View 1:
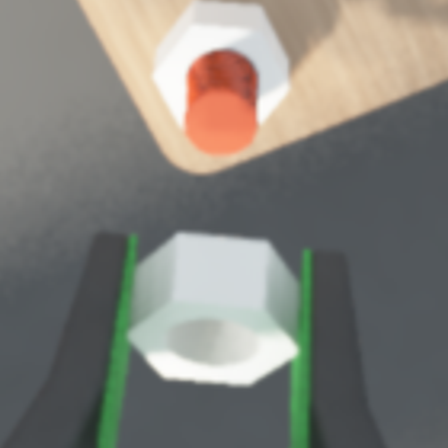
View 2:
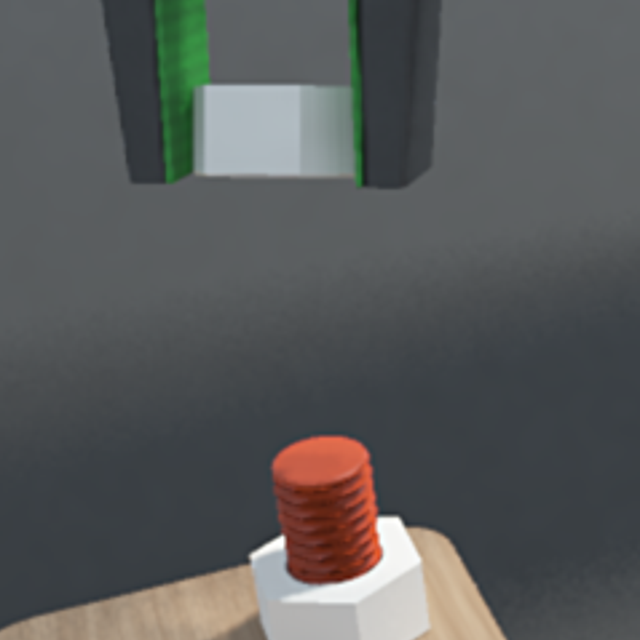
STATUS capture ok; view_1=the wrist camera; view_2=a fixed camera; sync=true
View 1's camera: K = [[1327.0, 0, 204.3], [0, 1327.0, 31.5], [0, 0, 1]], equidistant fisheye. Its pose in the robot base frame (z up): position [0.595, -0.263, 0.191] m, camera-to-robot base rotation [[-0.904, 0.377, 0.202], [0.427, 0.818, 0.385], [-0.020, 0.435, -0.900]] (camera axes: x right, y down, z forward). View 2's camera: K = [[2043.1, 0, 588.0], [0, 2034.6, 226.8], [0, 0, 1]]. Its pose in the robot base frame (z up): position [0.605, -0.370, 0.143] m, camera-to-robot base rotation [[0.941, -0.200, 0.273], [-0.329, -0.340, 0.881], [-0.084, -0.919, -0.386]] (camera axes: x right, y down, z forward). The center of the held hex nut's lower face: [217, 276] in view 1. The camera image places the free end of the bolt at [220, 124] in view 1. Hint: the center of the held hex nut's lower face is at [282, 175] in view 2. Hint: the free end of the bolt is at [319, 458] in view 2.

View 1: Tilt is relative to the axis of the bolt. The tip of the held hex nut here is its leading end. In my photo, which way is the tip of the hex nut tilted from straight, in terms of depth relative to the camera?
Toward the camera
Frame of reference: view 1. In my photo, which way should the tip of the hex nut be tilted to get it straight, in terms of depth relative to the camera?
Away from the camera
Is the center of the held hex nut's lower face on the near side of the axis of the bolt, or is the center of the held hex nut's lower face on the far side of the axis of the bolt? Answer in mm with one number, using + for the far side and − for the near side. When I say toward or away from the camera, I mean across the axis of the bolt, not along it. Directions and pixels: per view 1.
1.9
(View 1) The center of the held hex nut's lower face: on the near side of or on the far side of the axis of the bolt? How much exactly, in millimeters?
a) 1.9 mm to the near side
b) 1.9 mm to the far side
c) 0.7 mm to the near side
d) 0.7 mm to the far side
b
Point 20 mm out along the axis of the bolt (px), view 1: [219, 211]
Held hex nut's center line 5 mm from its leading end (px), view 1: [214, 315]
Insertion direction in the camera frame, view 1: [0.02, -0.43, 0.90]
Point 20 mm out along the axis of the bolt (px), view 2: [291, 280]
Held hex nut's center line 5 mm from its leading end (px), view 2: [282, 123]
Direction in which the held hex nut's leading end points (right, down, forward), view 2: [-0.01, 1.00, 0.04]
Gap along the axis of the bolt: 30.3 mm
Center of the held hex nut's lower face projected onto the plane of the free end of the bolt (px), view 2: [324, 449]
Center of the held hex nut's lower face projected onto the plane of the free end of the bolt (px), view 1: [219, 137]
